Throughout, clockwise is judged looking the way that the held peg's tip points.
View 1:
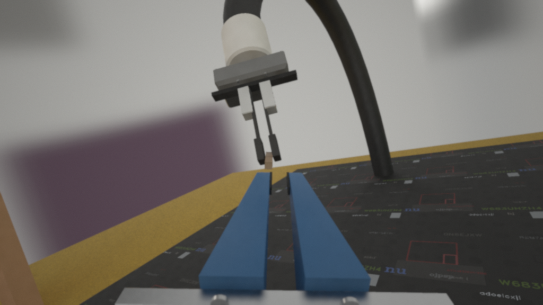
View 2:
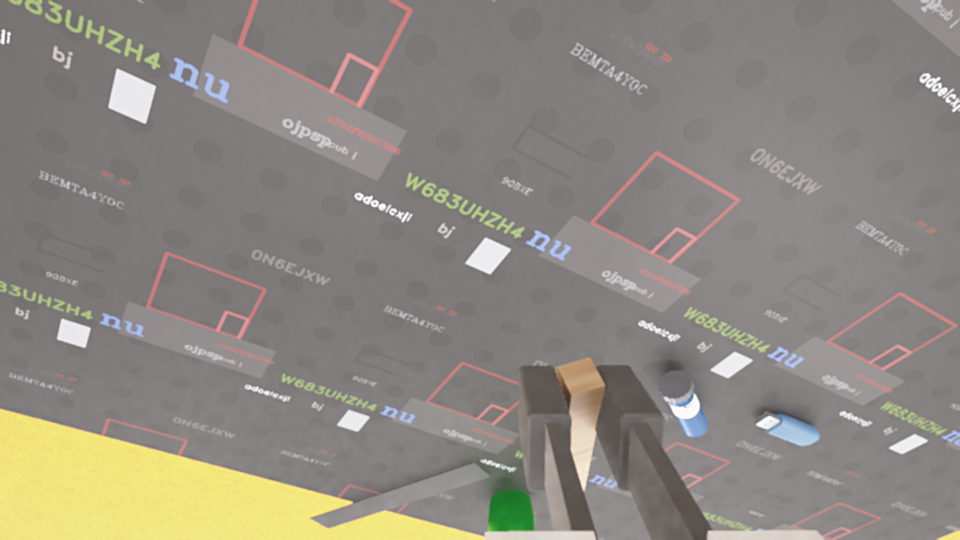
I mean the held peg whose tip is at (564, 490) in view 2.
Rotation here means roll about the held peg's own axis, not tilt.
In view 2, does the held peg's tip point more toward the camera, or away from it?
Away

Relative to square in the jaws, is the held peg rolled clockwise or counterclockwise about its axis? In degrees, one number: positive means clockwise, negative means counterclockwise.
-18
